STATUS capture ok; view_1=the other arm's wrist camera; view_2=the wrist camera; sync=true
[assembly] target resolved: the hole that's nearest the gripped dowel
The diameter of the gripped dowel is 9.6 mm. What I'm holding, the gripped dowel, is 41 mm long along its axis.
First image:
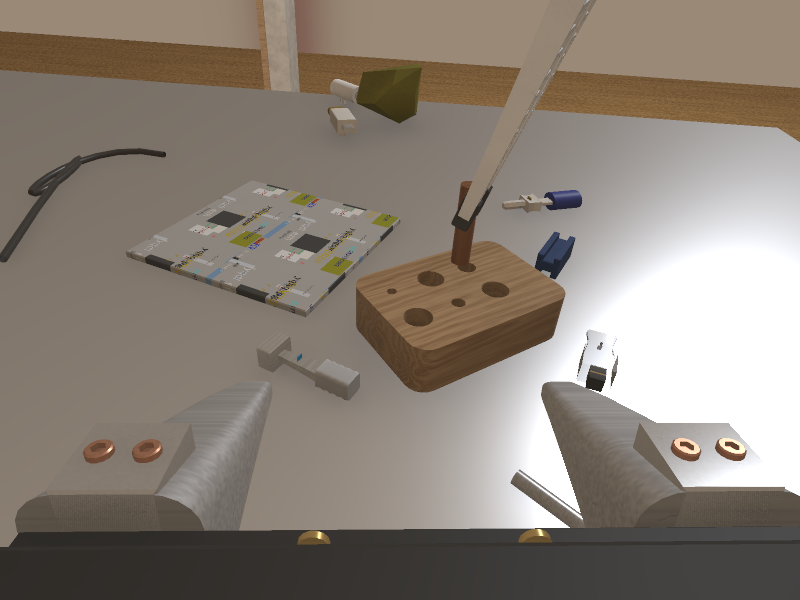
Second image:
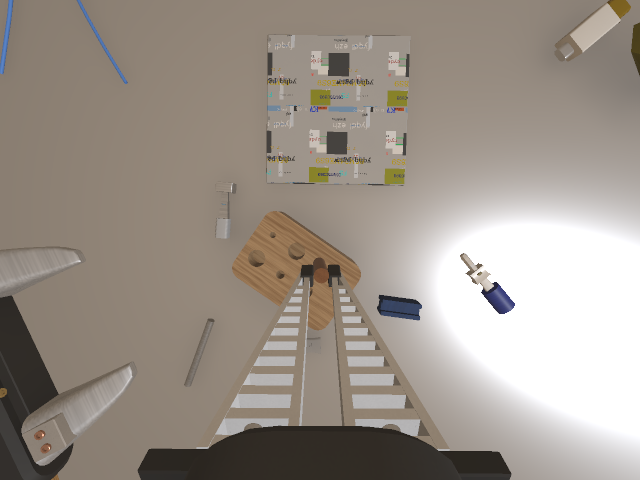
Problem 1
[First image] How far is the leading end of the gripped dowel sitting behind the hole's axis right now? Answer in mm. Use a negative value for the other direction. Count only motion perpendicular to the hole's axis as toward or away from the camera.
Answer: 0.1
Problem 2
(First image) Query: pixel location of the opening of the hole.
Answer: (466, 267)
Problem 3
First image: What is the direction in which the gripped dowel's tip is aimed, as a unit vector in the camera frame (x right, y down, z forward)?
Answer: [-0.06, 0.83, 0.56]
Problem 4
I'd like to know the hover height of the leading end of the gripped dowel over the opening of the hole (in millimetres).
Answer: 3.0
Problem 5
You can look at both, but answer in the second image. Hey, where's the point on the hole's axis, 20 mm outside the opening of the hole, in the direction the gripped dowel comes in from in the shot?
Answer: (320, 273)
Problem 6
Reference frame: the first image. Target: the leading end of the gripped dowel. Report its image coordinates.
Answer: (459, 261)
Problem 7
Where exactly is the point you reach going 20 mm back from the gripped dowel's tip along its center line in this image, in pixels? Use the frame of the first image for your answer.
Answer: (464, 225)
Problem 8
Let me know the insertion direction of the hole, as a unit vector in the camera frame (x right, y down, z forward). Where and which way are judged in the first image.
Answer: [-0.05, 0.81, 0.59]
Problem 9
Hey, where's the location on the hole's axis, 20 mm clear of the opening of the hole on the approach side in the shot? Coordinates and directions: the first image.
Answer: (471, 233)
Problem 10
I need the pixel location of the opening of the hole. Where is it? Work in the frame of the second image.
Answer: (320, 267)
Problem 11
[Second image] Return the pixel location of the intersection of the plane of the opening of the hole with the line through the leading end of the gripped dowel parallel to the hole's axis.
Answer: (319, 262)
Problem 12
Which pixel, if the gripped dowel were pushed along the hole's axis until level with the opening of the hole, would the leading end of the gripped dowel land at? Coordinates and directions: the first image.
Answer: (459, 266)
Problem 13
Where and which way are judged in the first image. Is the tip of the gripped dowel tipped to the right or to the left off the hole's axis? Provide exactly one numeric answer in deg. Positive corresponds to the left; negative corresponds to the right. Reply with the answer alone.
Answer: 0
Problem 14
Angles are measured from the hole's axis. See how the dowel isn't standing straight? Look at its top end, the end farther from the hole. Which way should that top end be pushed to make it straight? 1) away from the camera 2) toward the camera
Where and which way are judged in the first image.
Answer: 2
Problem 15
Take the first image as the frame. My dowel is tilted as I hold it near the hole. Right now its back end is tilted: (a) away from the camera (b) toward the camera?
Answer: a
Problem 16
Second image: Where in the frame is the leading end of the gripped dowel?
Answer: (319, 263)
